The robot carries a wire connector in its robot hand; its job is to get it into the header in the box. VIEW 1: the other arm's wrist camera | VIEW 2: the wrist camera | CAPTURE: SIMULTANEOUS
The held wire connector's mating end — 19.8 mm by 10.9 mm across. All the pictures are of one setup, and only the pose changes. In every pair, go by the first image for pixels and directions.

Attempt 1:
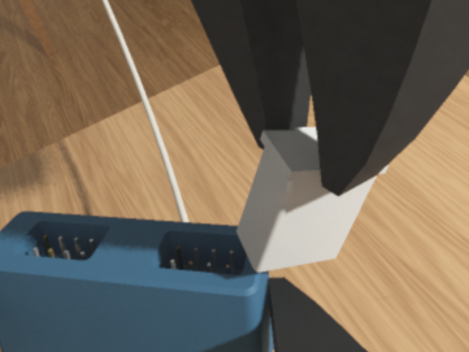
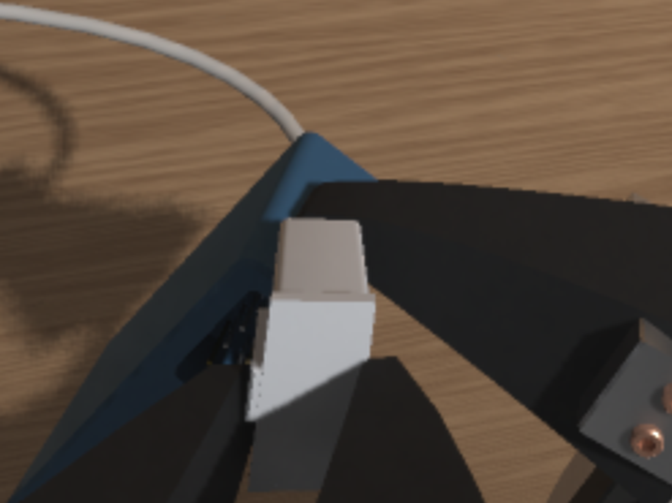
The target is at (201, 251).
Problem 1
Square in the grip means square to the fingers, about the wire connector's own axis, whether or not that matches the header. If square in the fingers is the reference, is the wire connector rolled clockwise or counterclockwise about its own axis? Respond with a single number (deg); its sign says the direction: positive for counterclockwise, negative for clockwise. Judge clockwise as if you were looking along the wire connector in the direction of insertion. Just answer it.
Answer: -11
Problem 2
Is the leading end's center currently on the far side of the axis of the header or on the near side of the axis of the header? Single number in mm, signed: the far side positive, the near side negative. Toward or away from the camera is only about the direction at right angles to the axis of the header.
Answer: -4
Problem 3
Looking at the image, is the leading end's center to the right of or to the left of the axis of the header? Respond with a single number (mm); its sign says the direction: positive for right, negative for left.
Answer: 18
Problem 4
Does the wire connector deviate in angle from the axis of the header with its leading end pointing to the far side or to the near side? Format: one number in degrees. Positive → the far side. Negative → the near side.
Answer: 7

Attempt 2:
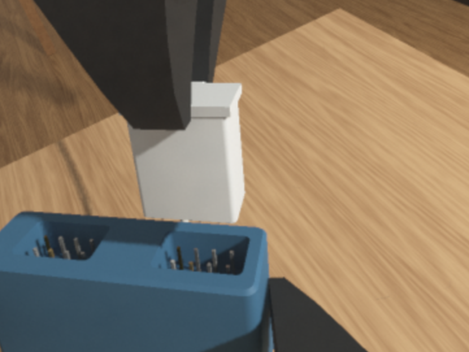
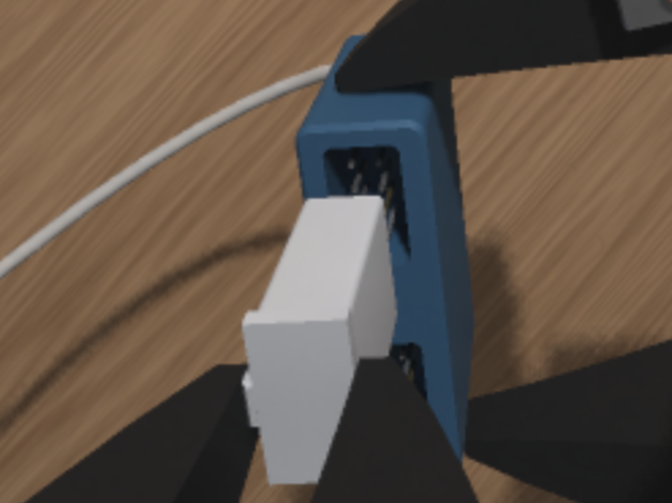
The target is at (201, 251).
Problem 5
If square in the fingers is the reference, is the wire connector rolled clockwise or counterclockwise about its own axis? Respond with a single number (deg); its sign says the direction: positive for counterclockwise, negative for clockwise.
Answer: 0
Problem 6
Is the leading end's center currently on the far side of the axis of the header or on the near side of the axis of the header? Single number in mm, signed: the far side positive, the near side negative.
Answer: 0
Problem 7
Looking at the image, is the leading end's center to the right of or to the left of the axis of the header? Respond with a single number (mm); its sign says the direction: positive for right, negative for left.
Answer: 0
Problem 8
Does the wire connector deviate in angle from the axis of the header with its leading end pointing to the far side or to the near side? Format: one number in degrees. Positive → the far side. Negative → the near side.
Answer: 0

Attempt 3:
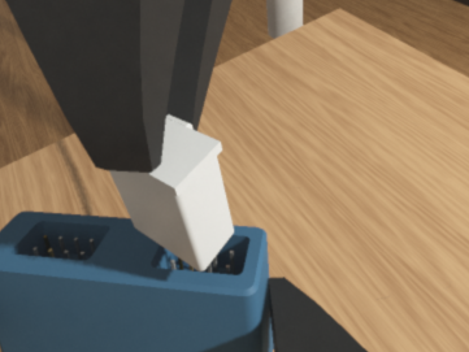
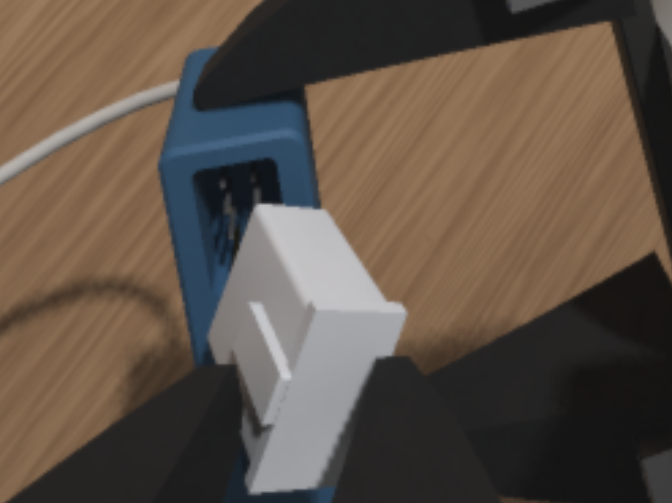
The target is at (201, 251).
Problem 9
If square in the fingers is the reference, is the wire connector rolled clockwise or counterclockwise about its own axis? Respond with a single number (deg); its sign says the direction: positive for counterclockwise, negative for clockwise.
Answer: -28
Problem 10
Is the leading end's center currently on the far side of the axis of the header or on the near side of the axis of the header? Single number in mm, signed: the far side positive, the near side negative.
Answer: -2
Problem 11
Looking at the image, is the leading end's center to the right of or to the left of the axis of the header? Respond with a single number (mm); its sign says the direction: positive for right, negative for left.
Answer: -3
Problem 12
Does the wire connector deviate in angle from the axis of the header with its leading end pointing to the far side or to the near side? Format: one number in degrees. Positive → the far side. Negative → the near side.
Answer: 14

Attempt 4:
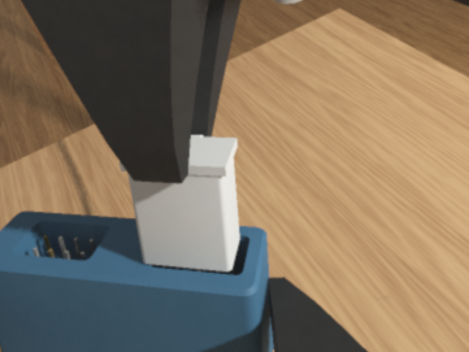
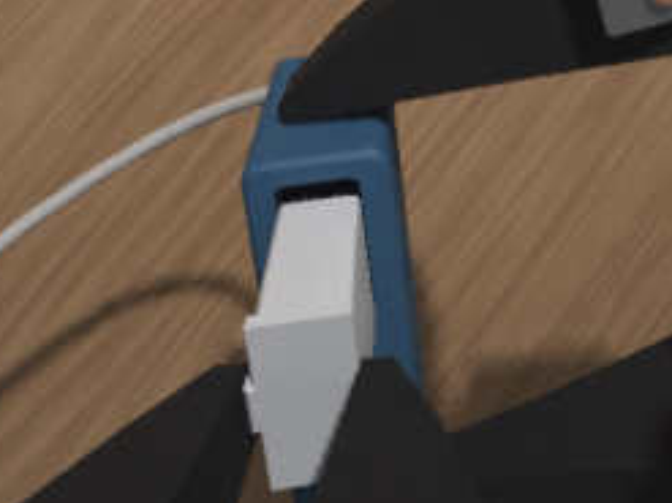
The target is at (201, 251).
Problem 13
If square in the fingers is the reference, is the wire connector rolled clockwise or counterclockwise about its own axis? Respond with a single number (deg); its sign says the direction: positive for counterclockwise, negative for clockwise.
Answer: 0
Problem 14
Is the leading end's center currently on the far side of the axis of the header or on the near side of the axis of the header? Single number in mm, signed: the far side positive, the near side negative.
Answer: 1
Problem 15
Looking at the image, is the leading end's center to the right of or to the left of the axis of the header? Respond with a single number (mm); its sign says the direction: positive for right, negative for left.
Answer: -2
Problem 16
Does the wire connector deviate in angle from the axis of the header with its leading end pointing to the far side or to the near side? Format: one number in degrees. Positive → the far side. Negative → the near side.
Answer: 0

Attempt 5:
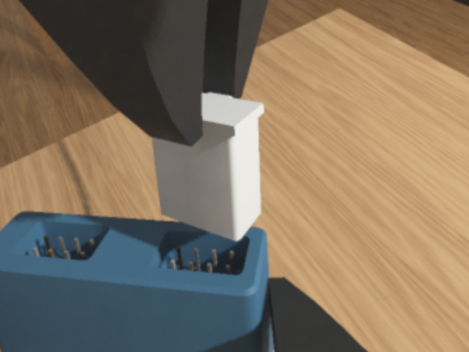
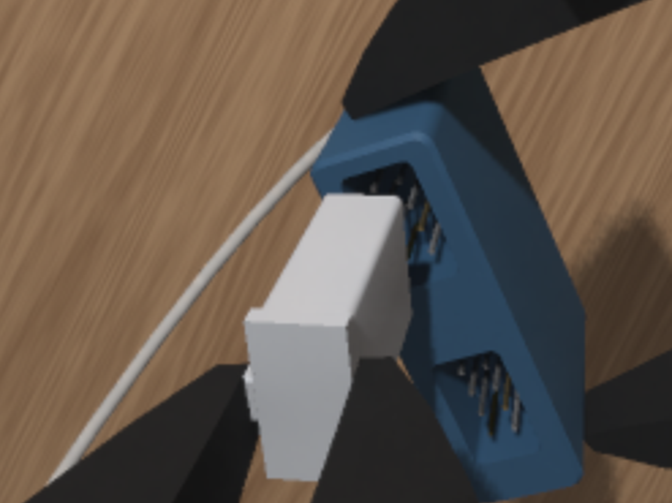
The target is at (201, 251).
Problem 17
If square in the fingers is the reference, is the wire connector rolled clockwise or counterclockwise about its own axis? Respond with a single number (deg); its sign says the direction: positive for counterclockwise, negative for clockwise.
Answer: -2
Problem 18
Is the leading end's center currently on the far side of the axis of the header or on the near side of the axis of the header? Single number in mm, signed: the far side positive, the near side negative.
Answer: 1
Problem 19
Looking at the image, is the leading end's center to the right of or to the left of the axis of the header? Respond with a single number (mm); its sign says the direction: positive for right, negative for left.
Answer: 3
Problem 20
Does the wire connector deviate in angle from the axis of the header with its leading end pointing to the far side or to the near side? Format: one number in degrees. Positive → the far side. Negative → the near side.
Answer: -1
